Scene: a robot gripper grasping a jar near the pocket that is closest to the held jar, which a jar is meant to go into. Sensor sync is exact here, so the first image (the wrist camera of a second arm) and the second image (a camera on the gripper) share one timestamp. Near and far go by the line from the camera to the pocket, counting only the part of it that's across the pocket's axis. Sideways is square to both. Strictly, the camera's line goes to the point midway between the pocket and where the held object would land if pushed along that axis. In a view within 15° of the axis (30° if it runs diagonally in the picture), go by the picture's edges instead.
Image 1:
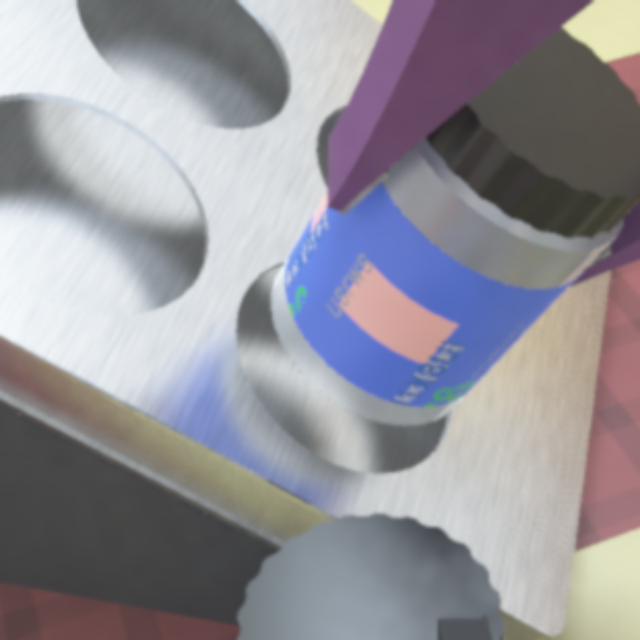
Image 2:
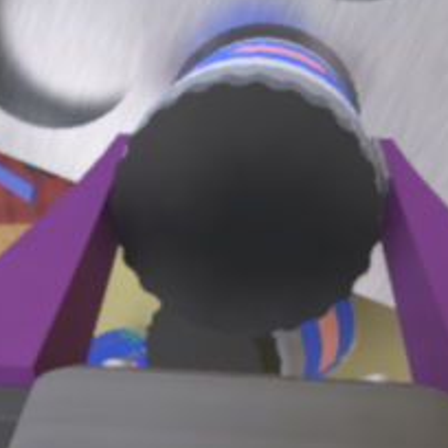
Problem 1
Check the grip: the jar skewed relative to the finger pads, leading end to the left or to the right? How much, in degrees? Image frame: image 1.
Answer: 3 deg right

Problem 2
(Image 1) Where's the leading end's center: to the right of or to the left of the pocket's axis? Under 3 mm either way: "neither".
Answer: neither
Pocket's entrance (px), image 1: (350, 362)
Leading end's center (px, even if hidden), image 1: (370, 336)
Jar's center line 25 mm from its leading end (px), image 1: (415, 277)
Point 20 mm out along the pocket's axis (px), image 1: (387, 322)
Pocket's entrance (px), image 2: (261, 123)
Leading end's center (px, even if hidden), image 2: (261, 128)
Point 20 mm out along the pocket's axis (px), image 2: (261, 139)
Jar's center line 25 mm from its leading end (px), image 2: (257, 146)
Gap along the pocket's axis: 11.1 mm
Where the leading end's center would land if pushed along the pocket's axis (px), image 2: (261, 119)
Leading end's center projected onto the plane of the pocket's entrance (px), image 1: (349, 358)
